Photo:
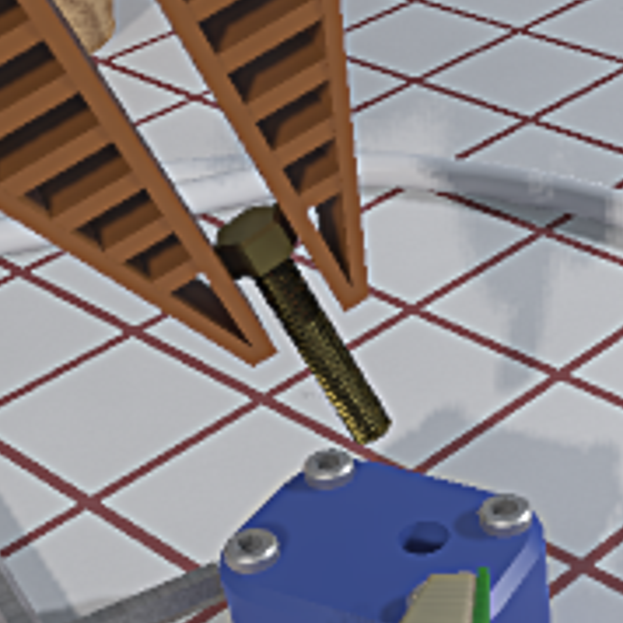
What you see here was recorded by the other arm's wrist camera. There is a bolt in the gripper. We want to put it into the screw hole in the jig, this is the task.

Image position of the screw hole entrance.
(423, 537)

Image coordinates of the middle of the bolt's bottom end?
(373, 431)

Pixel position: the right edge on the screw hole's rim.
(449, 533)

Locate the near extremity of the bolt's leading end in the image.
(374, 442)

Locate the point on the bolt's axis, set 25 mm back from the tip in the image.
(260, 251)

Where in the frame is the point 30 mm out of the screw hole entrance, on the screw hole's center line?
(389, 304)

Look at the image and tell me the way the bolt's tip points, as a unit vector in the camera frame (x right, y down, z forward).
[0.39, 0.69, 0.62]

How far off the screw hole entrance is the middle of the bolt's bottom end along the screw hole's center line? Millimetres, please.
7.5 mm

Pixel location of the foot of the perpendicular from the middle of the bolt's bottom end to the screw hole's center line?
(415, 484)

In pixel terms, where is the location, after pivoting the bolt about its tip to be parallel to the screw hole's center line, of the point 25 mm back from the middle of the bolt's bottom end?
(341, 233)

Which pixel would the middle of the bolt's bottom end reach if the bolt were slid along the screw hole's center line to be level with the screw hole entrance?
(381, 483)

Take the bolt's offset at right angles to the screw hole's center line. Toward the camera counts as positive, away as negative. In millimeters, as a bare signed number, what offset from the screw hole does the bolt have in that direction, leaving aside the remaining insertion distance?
-11.1

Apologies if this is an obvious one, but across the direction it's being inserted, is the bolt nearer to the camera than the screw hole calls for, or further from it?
further

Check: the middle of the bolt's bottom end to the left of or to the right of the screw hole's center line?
Left

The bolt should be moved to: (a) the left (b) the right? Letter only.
b
